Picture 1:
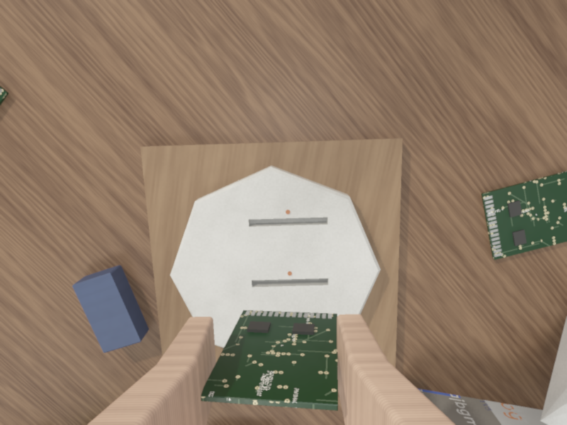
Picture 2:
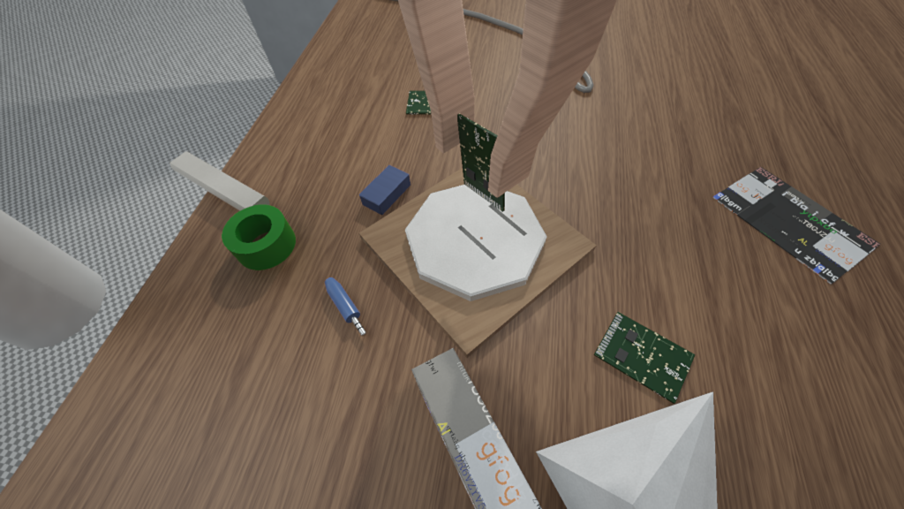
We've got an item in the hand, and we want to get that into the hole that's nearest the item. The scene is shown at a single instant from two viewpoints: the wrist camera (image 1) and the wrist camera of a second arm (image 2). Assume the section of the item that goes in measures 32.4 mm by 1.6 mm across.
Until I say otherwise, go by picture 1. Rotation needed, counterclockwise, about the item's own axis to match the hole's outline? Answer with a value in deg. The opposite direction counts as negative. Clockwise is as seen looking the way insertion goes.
1

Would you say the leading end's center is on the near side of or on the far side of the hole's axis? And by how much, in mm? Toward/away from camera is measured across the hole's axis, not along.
Near side, 4.5 mm

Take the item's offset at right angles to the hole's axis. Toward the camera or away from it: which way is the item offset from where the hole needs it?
Toward

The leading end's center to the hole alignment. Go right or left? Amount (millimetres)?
Right, 0.3 mm
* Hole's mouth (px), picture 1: [290, 282]
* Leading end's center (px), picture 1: [289, 313]
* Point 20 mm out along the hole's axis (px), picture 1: [290, 302]
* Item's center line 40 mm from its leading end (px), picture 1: [271, 387]
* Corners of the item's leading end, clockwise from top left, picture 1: [243, 309], [337, 313], [337, 317], [243, 314]
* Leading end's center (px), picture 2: [483, 197]
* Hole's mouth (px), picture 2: [476, 241]
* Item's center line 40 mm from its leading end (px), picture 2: [480, 136]
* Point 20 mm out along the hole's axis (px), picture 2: [477, 222]
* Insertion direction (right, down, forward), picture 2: [0.04, 0.54, 0.84]
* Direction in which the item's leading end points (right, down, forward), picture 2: [0.11, 0.62, 0.78]
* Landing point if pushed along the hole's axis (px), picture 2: [481, 237]
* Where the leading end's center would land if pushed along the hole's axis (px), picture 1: [289, 273]
